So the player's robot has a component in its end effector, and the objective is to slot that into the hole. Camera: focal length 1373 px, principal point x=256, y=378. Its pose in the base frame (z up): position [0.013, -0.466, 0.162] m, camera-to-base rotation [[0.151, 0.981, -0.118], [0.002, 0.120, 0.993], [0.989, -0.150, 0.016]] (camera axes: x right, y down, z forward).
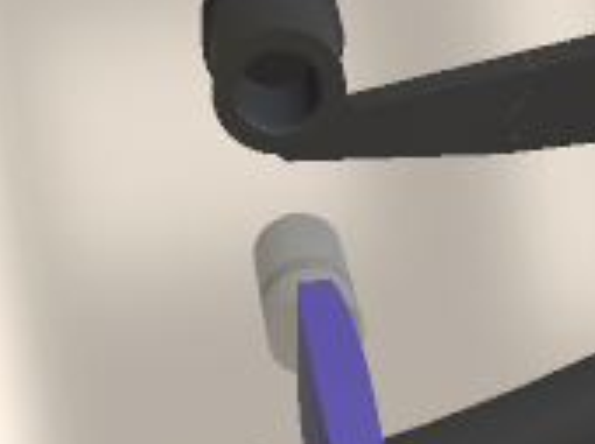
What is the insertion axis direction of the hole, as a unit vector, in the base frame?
[-0.67, 0.74, 0.06]
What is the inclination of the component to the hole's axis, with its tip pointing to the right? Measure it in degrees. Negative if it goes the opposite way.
-3
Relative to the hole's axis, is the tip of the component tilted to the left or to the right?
left
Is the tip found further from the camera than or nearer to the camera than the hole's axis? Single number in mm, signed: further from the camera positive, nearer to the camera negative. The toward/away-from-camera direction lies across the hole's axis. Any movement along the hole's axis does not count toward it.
1.7
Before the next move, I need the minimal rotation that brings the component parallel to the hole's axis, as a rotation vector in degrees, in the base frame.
[2, 2, 0]
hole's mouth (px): x=279, y=93
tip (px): x=296, y=250
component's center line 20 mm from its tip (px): x=315, y=330
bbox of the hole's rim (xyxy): [237, 53, 321, 131]
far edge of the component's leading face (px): x=301, y=285
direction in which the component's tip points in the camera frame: [-0.09, -0.58, 0.81]
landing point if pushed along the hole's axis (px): x=278, y=102
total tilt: 3 deg
